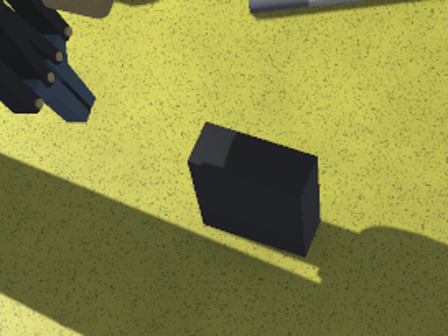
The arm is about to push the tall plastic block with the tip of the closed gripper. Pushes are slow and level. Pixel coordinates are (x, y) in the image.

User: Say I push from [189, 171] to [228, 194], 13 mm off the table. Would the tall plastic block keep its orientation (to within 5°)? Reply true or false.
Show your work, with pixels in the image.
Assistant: In the image, it goes mostly right.
The center of mass is at [257, 192]. Projected to the push's height, it's at [260, 213].
The push's line passes through the center of mass.
Pushing right, through the center of mass, slides it with almost no turn.
Answer: true
